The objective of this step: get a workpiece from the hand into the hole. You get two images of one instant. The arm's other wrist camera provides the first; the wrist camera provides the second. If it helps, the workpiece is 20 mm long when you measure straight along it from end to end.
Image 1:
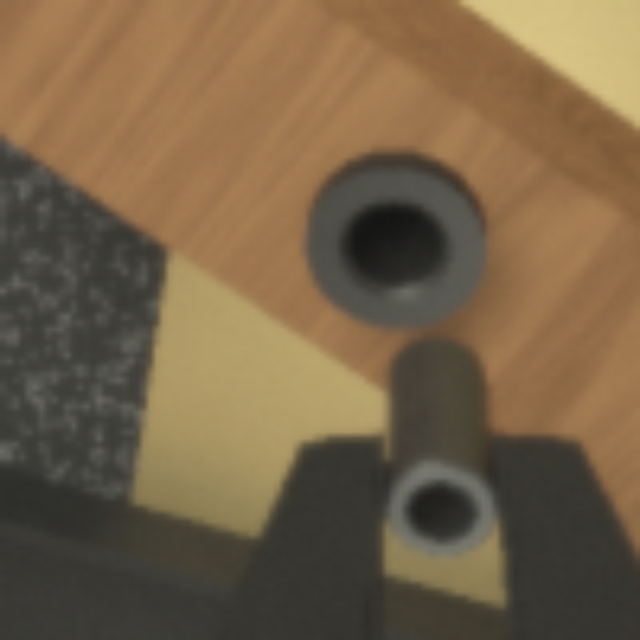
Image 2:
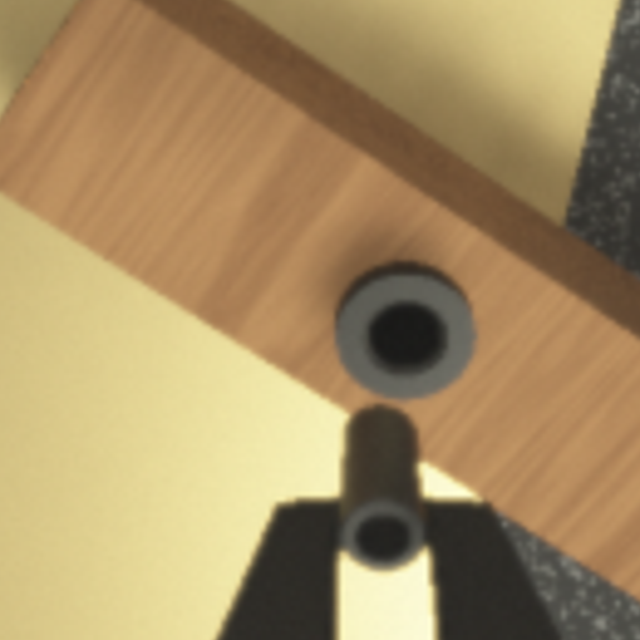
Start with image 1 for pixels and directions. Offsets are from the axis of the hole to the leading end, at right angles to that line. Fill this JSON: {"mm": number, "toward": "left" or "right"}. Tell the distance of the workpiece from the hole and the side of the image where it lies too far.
{"mm": 4.9, "toward": "right"}
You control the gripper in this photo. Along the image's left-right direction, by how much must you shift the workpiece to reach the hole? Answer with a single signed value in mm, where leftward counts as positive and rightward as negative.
+4.9 mm
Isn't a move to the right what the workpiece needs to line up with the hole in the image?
No
